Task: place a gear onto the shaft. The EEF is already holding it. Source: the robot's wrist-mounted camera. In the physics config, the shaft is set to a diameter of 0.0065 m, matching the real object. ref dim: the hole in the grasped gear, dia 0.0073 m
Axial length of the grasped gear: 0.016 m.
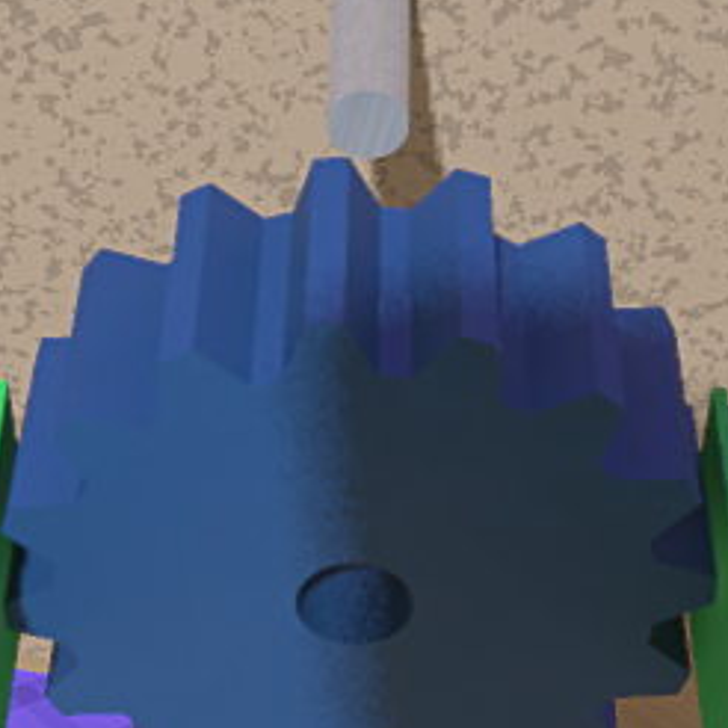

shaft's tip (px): (367, 125)
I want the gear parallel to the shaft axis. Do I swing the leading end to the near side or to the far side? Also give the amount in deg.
near side, 2°
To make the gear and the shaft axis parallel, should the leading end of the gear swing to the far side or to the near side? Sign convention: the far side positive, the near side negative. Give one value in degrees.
-2
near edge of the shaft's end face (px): (368, 90)
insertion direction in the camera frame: [0.05, -0.72, 0.69]
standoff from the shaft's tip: 35.0 mm
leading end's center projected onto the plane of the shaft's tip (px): (367, 127)
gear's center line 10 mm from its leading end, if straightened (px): (355, 539)
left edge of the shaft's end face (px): (326, 124)
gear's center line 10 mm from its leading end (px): (355, 535)
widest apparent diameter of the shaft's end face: 82 px
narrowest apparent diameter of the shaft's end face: 68 px
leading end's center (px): (358, 432)
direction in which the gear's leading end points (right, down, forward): [0.05, -0.69, 0.72]
